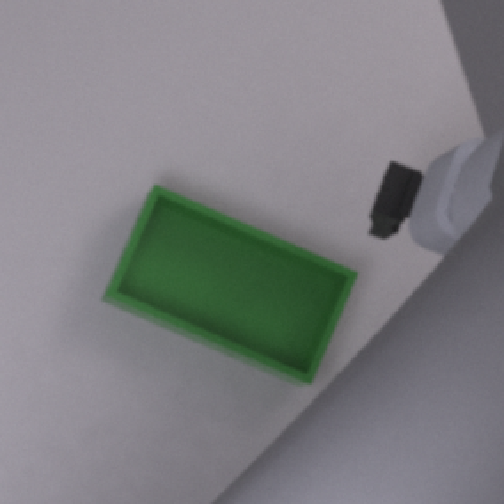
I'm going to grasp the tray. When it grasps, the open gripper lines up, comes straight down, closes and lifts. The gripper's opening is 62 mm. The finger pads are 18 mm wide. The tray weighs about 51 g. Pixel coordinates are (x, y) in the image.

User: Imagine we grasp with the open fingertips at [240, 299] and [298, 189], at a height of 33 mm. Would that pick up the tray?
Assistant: No
